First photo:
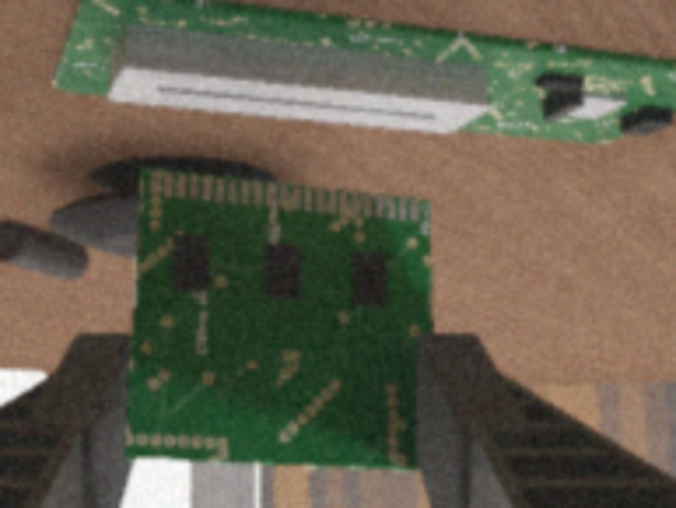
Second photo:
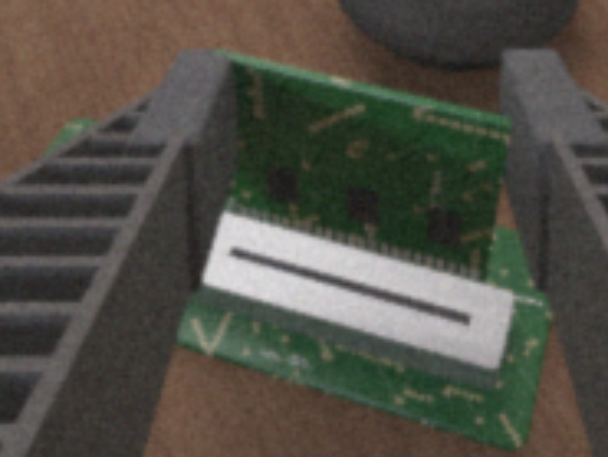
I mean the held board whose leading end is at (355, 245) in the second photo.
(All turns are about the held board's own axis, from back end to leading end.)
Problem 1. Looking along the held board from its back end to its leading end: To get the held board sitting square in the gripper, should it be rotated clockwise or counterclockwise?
counterclockwise
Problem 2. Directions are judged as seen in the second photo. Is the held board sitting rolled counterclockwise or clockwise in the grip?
clockwise
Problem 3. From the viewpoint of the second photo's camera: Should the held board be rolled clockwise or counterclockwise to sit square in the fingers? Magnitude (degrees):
16° counterclockwise
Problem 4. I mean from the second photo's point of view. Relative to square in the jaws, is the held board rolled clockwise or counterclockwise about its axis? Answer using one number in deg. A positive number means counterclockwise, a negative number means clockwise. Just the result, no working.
-16
